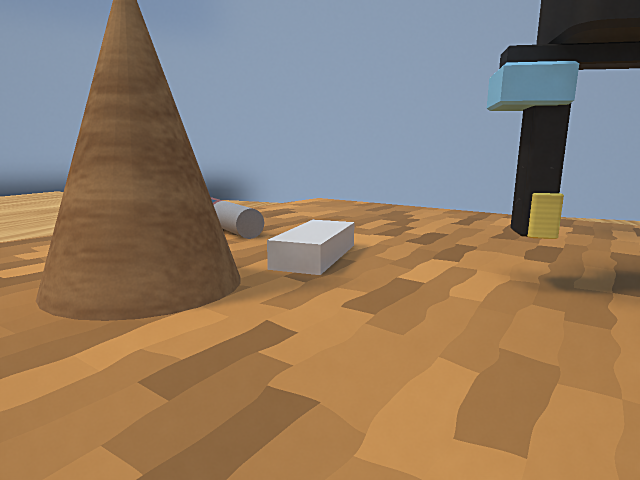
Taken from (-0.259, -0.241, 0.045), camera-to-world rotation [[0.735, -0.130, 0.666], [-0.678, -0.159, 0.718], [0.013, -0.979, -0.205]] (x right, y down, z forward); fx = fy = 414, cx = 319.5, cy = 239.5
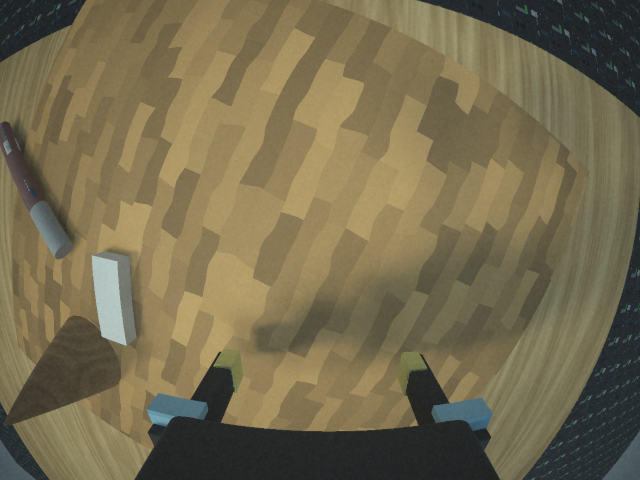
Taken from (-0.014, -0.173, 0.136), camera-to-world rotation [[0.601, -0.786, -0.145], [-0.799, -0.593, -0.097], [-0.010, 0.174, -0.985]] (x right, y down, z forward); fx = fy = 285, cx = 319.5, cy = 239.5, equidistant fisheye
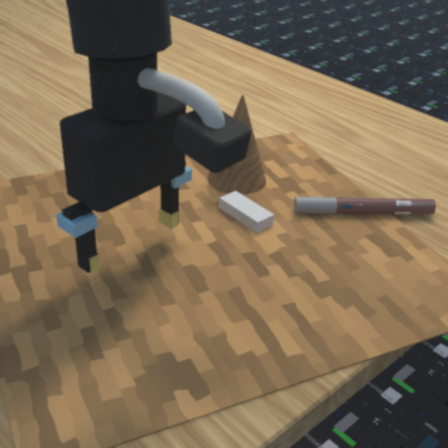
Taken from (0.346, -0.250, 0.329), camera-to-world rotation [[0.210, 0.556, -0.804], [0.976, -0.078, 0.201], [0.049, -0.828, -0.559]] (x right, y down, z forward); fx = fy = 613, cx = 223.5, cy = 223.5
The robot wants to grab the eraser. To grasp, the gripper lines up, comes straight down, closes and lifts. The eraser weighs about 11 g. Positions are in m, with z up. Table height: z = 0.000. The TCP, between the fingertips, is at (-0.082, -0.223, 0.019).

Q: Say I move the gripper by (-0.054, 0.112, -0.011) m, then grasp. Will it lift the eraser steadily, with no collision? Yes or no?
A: Yes

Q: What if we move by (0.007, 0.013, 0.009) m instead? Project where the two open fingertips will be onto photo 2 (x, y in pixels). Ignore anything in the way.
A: (220, 350) and (393, 354)
